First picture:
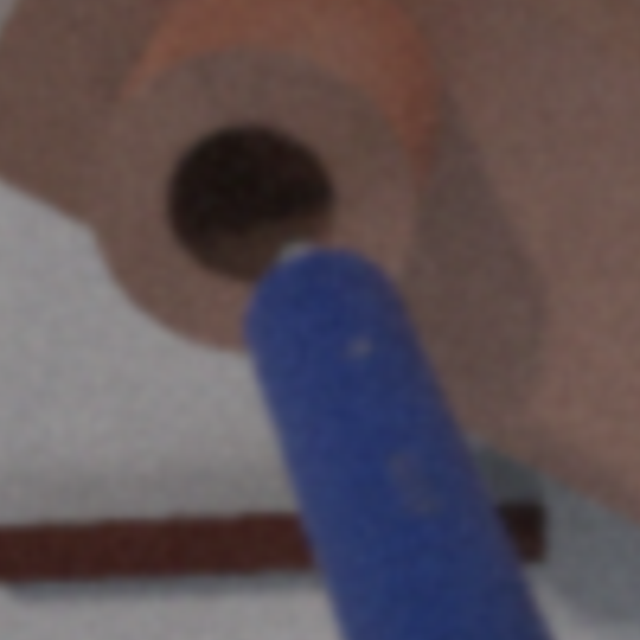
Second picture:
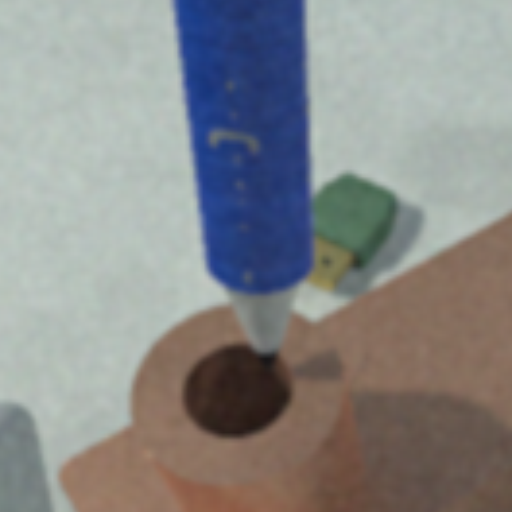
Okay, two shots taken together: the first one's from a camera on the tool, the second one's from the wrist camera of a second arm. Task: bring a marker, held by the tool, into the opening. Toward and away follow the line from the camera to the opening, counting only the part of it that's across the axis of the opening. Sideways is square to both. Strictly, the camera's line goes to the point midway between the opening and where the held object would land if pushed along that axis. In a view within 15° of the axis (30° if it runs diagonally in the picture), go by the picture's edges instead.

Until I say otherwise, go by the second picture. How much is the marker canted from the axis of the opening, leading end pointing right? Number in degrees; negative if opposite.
-10
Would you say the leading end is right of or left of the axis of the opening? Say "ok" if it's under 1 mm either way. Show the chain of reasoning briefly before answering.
Leading end at (268, 367), opening at (238, 389)
Gap along the axis ≈ 1.8 mm
Pushed straight in, it lands at (271, 374)
Its miss has a component of 36.4 px right
Scale that way ≈ 8.1 px/mm
Offset = 36.4 / 8.1 = 4.5 mm
So: right
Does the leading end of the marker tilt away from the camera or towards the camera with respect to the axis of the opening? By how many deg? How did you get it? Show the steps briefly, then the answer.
If it were straight, the marker would be seen about 33° from end-on
It's seen about 45° from end-on
Its tail end leans 45 - 33 = 12° away from the camera, so its leading end points towards the camera
So: 12° towards
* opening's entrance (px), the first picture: (250, 204)
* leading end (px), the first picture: (293, 244)
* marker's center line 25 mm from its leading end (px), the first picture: (339, 362)
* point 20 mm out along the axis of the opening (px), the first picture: (212, 301)
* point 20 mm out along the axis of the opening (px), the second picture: (201, 298)
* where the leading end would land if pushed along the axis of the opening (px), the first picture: (296, 236)
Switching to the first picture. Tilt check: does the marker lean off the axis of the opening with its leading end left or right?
left
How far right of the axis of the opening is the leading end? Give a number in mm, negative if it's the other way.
4.4
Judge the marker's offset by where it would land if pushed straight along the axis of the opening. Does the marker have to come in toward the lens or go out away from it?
in
